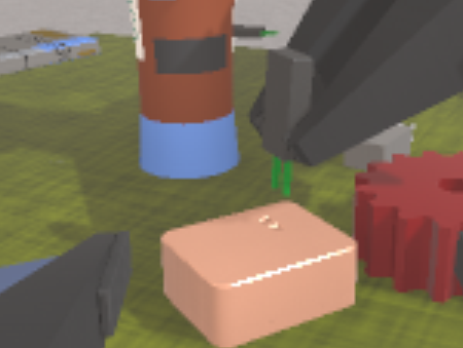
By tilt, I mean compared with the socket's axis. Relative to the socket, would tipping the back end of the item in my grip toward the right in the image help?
No
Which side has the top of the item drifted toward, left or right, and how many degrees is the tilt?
Right, 4°
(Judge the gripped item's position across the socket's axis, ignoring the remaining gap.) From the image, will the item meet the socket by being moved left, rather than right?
Yes
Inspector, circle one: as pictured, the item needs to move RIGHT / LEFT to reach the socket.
Left
